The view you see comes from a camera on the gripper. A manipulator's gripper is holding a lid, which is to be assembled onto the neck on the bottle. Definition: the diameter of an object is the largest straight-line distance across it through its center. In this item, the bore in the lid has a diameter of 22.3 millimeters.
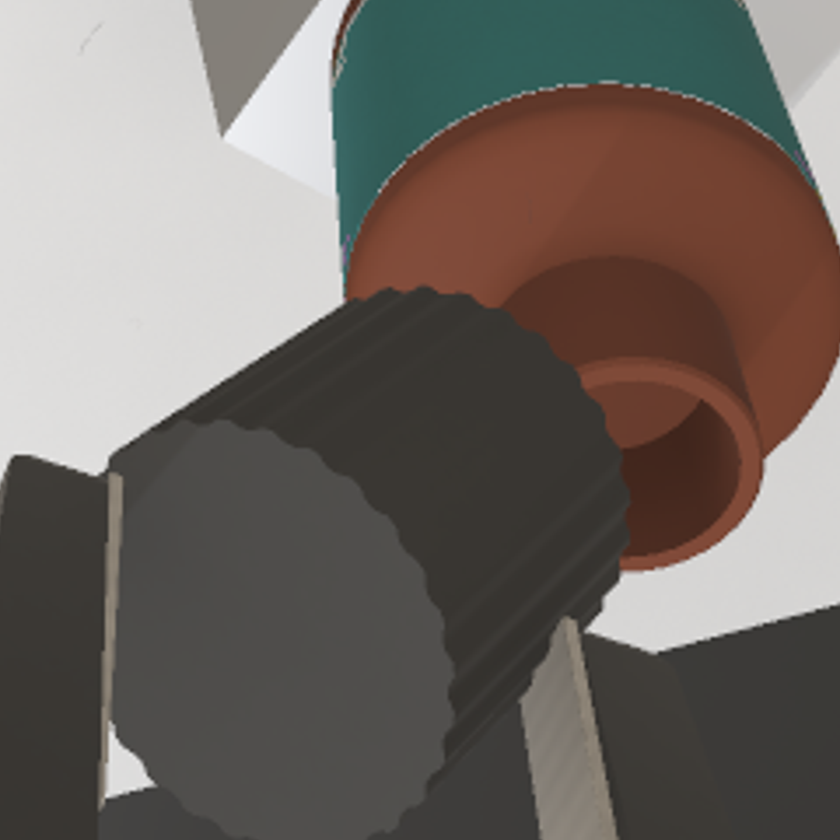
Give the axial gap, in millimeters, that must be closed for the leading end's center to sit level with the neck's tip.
16.5 mm
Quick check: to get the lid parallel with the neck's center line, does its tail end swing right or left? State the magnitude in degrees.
27 degrees right
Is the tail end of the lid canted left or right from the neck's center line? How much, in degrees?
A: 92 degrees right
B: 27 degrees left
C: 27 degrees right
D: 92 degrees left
B
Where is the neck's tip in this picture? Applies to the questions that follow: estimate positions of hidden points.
(629, 470)
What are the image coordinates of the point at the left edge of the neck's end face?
(501, 487)
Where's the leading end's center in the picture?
(444, 475)
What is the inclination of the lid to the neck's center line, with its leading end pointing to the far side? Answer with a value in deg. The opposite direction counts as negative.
20
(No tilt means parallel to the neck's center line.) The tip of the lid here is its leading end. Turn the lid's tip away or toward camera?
toward
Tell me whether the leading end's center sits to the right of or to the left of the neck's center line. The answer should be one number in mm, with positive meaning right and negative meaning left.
-13.0
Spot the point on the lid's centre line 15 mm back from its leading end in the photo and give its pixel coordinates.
(342, 560)
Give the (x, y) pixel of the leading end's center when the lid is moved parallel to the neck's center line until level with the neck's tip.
(428, 331)
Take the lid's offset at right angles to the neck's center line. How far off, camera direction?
15.2 mm too close to the camera.
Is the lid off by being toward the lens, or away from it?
Toward the lens, 15.2 mm.
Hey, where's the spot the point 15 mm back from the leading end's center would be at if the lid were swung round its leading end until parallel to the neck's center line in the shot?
(463, 631)
